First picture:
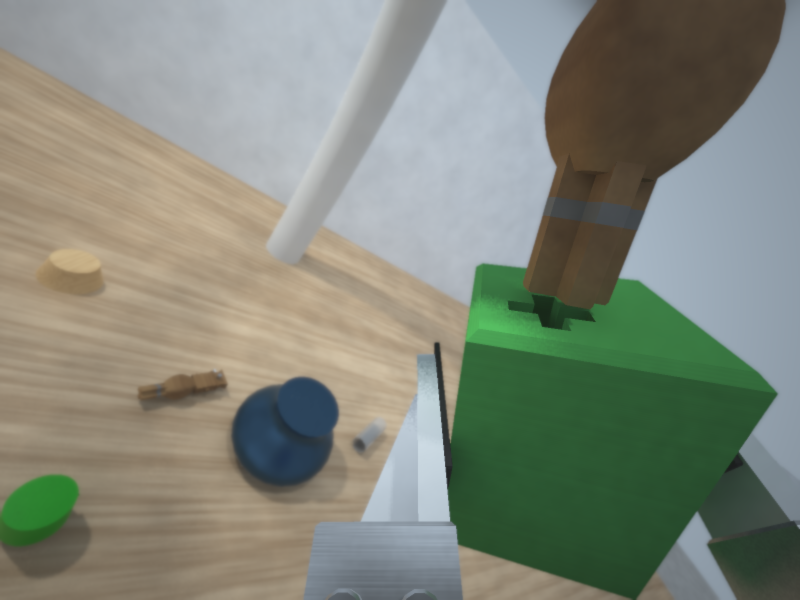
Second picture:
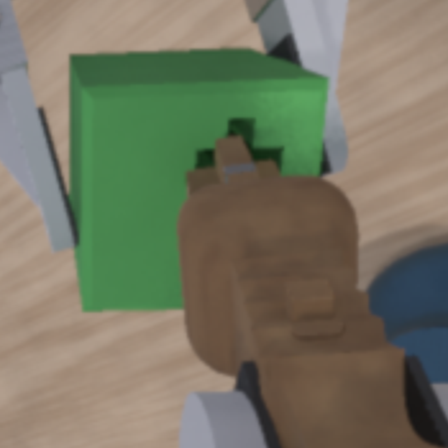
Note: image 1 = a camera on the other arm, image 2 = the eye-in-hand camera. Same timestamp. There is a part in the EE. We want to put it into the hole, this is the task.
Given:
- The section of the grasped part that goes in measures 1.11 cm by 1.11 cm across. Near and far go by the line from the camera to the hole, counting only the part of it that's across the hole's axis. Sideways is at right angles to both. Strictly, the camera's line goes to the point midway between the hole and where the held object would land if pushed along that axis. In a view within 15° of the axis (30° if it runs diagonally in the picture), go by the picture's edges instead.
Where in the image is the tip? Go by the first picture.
(562, 295)

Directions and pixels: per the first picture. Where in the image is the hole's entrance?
(549, 310)

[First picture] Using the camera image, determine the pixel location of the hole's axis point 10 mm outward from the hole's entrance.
(567, 242)

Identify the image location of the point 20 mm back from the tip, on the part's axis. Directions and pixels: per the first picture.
(613, 145)

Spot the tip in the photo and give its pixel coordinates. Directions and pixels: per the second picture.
(228, 176)

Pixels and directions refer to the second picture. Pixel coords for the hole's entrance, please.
(238, 161)

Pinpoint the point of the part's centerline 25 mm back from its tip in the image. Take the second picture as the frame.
(261, 263)

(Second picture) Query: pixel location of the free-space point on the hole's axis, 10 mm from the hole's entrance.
(258, 180)

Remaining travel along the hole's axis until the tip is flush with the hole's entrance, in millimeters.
2 mm

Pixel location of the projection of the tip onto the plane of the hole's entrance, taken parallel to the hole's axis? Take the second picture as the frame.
(225, 172)

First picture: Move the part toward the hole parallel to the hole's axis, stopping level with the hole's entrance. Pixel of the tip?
(559, 307)

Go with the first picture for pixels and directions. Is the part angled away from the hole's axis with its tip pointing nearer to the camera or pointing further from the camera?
Nearer

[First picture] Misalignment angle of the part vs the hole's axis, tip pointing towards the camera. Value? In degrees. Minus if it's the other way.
8

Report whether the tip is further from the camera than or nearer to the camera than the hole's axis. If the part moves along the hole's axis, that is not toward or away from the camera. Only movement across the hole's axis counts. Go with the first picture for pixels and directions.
Further

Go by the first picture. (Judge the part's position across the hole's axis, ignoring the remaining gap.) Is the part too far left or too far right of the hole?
right

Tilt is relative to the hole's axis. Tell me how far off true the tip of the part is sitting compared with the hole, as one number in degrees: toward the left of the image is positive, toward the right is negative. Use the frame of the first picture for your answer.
3°

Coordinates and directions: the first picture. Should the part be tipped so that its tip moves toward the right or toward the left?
Its tip should move toward the right.

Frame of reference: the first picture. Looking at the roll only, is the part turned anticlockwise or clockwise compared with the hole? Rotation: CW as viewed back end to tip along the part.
Anticlockwise

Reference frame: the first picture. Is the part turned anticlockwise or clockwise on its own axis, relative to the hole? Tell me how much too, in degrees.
Anticlockwise, 7°

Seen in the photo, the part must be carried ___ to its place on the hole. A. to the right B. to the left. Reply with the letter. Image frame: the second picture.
A

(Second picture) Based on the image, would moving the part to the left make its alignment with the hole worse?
Yes

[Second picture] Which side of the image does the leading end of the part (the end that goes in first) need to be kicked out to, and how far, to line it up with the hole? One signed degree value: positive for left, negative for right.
5°

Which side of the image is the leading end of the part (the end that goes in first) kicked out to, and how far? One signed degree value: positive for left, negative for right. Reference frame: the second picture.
-5°

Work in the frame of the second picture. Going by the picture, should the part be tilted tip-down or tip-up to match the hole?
tip-down

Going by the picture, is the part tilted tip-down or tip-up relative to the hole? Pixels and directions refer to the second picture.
tip-up
